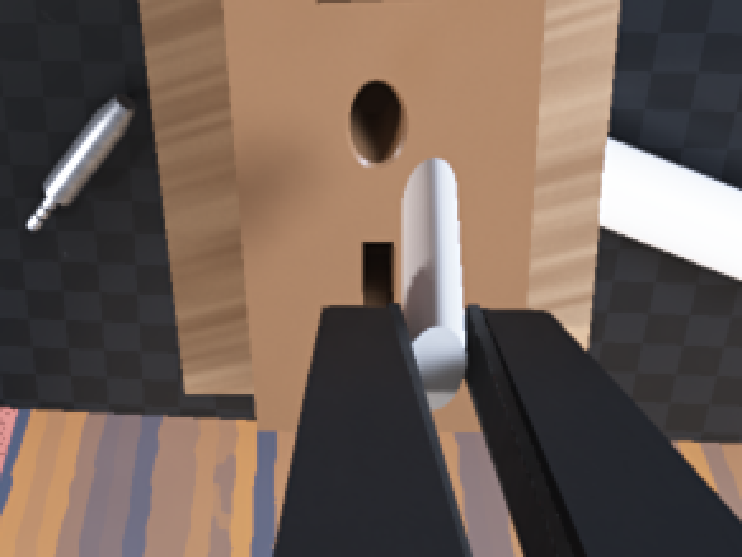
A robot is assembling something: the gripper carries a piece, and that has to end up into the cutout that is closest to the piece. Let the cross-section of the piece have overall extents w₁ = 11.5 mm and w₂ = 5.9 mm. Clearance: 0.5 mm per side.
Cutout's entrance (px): [376, 125]
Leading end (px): [429, 198]
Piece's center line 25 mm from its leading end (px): [433, 352]
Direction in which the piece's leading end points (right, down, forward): [0.16, -0.53, 0.83]
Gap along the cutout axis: 0.0163 m
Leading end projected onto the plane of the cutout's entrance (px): [418, 123]
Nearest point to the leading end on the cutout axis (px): [382, 199]
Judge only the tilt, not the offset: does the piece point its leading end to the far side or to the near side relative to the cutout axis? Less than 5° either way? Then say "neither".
neither
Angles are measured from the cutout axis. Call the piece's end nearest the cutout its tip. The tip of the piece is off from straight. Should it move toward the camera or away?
away
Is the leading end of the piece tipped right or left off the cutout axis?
Right
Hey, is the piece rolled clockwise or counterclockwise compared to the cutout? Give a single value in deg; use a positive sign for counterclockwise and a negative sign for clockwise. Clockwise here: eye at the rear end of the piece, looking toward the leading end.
-7
